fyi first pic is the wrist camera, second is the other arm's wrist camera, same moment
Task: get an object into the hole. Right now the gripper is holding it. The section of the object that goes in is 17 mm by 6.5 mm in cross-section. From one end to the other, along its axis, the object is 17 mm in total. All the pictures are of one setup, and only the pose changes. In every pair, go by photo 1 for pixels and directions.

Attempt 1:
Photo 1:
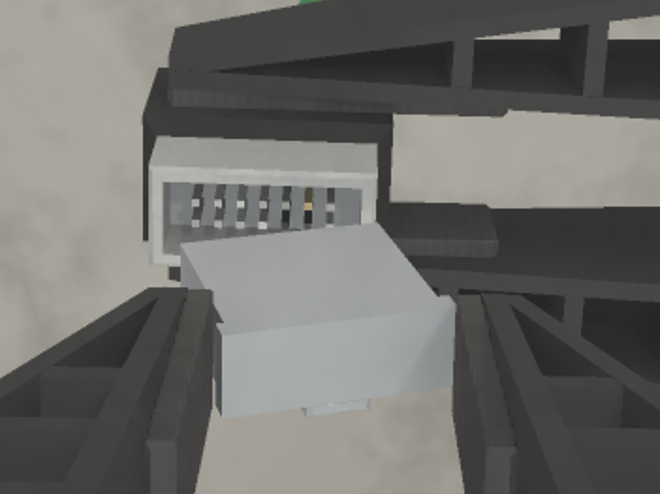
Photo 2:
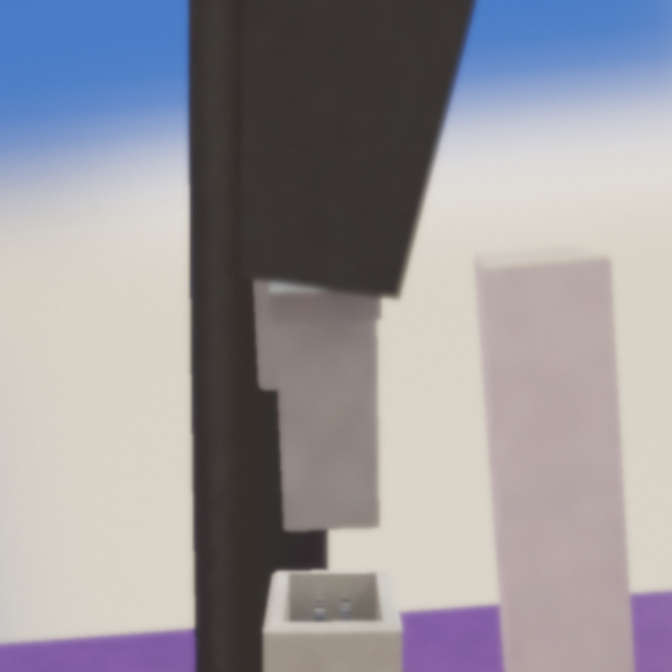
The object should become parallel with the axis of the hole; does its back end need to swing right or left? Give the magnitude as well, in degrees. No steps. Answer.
left, 18°
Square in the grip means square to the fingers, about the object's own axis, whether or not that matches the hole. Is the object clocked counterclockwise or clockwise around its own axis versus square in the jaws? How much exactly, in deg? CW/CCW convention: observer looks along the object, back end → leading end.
0°
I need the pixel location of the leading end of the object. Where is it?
(279, 266)
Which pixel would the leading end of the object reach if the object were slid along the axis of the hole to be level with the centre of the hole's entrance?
(283, 223)

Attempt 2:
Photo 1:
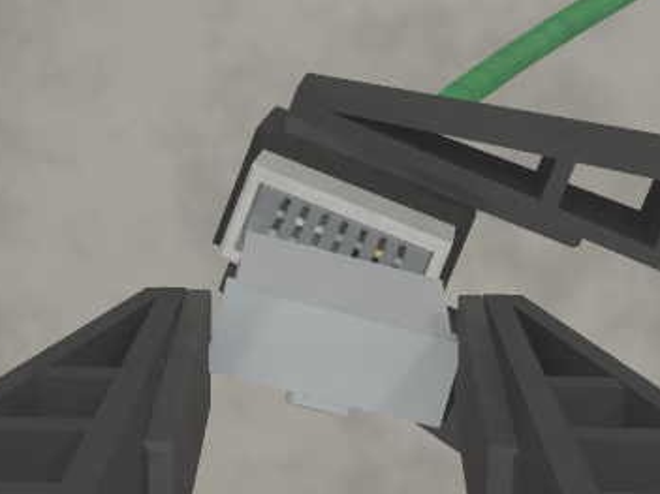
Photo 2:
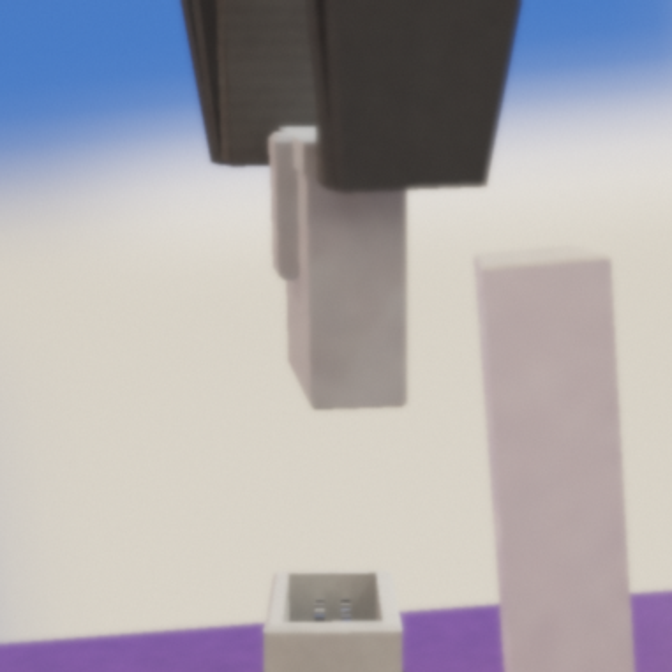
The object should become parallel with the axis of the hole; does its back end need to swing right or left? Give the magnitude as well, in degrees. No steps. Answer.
left, 5°
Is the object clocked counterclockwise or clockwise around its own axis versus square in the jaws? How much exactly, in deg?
clockwise, 13°
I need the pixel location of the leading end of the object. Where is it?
(335, 289)
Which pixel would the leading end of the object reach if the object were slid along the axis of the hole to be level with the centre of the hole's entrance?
(352, 248)
